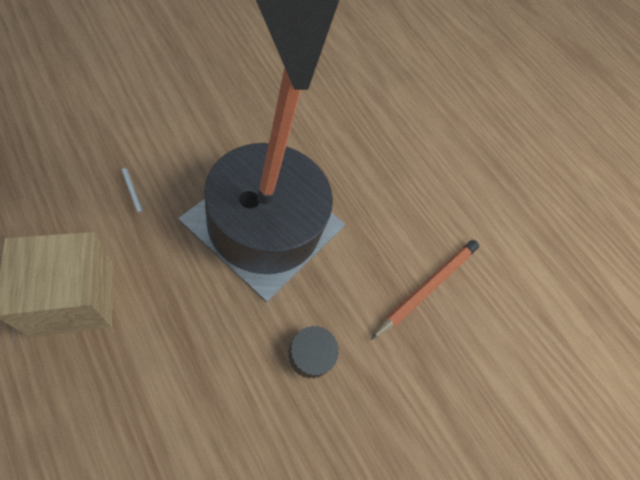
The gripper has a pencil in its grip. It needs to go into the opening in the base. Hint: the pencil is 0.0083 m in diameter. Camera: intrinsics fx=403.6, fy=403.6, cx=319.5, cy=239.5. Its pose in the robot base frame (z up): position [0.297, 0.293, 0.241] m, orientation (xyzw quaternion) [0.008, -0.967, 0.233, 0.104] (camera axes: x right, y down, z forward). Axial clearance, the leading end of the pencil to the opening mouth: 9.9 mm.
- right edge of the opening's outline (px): (260, 201)
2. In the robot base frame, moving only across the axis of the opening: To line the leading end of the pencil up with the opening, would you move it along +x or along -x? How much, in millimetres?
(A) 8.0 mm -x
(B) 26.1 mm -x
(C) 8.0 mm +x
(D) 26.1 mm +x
C
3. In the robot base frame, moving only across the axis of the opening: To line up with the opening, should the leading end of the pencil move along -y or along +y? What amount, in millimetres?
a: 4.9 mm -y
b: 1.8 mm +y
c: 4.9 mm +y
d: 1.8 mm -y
a
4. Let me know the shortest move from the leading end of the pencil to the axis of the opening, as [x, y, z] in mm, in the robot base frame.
[8.0, -4.9, 0.0]
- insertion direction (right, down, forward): [-0.21, 0.45, 0.87]
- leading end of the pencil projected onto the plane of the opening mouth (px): (263, 208)
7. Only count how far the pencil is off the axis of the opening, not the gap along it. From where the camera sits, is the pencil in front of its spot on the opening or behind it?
in front
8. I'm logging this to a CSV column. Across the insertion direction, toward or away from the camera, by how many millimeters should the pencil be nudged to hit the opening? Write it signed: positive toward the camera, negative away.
-4.4
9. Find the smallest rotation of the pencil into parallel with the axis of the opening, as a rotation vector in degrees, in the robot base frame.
[4, 2, 0]
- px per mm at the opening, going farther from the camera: 1.5
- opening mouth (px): (249, 199)
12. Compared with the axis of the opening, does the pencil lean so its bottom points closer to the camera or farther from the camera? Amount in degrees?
4° farther
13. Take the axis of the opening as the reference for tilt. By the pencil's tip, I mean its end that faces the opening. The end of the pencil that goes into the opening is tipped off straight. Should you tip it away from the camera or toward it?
toward
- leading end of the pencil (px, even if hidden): (264, 198)
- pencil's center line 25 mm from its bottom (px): (270, 175)
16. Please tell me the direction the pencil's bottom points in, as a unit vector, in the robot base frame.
[0.03, -0.06, -1.00]
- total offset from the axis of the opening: 9.4 mm
